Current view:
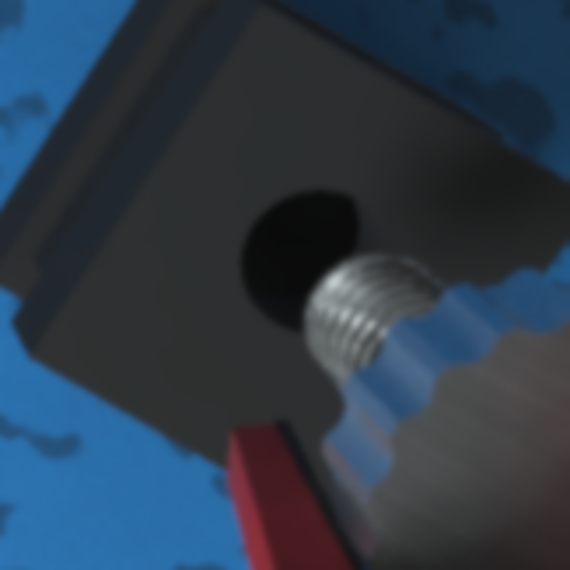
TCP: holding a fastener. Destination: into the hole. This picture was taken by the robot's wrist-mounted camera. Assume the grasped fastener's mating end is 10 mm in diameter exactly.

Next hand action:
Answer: Tilt the fastener's tail end 2° to the left, pivoting on its tip. Then guide it straight in.
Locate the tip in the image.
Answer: (374, 319)
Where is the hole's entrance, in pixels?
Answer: (317, 262)
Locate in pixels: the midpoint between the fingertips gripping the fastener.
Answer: (477, 429)
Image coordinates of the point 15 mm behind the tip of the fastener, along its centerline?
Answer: (471, 412)
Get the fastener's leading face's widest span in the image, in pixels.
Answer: 142
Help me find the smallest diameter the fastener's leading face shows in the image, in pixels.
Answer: 131
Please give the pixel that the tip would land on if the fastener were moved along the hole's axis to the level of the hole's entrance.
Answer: (320, 262)
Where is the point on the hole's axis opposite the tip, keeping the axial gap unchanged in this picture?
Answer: (371, 319)
